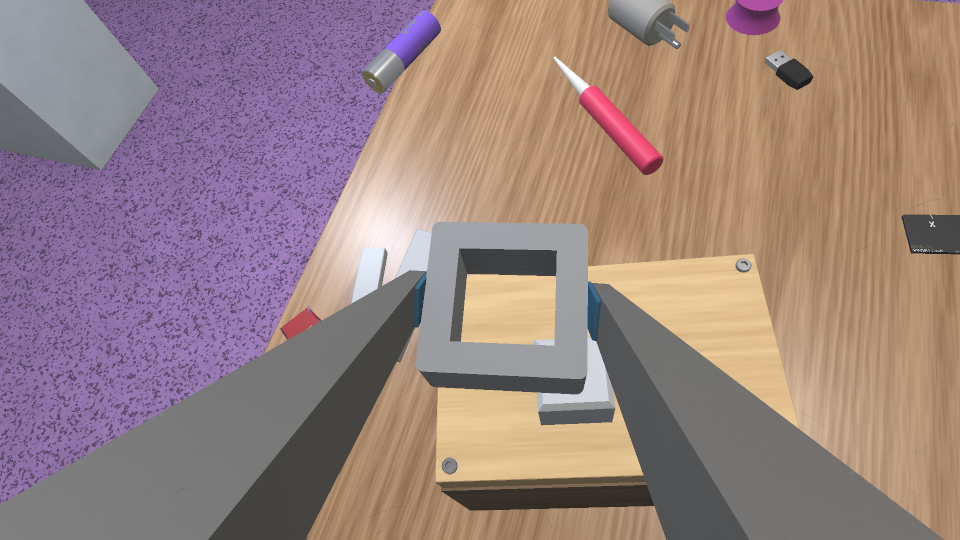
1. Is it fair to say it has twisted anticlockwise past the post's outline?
No

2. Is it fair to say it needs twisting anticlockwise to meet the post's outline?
Yes

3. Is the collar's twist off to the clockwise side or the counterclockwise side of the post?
clockwise

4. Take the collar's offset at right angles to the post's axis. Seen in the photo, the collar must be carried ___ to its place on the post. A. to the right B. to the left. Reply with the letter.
A

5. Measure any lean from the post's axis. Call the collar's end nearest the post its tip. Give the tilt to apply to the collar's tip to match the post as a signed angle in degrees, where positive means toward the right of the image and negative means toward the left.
+2°

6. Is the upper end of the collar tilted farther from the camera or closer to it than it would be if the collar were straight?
closer

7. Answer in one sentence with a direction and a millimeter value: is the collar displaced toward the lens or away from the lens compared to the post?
It is displaced 5.0 mm away from the lens.

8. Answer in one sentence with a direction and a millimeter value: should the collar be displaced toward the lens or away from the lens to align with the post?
It should be displaced 5.0 mm toward the lens.

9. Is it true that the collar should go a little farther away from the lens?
No
